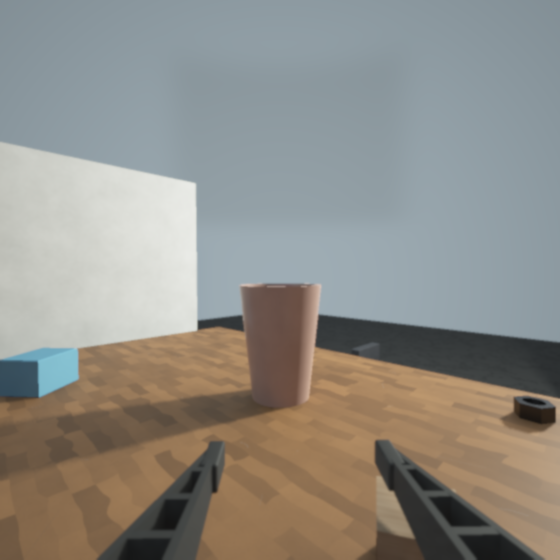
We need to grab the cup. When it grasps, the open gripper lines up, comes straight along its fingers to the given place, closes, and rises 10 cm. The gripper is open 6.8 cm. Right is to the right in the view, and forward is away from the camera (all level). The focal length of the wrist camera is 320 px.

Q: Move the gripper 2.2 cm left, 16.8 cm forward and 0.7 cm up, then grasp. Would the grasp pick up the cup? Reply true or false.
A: false

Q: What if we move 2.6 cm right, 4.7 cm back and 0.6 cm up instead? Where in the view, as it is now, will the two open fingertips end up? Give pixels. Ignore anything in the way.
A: [281, 521] and [502, 518]

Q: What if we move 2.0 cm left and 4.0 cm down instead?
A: [182, 540] and [331, 538]

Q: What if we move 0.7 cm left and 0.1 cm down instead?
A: [209, 456] and [358, 454]

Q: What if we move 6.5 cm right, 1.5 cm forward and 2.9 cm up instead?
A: [360, 378] and [496, 377]
